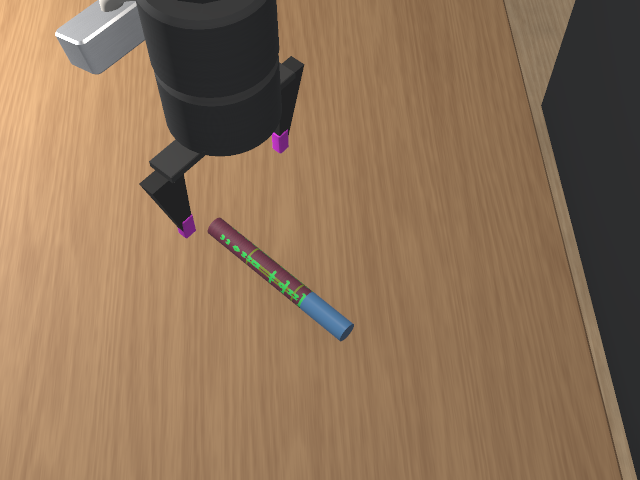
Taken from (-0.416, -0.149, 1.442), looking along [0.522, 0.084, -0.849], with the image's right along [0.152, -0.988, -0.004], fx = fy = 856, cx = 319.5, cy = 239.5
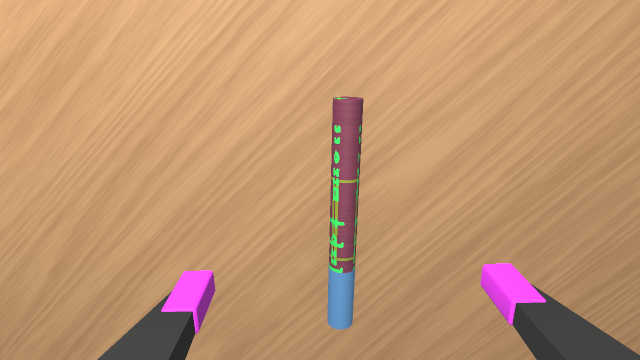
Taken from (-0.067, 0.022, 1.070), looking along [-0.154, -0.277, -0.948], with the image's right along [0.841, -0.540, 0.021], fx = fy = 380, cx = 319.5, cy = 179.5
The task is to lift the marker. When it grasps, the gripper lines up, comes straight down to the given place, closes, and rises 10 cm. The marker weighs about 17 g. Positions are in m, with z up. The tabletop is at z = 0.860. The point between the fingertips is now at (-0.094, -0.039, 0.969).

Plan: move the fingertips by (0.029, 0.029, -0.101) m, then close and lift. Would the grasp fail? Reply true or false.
false

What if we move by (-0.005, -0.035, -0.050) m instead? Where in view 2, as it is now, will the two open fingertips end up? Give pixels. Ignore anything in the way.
(278, 279) and (456, 275)

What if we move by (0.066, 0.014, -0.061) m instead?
(354, 100) and (547, 97)

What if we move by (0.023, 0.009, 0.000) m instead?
(258, 221) and (538, 215)
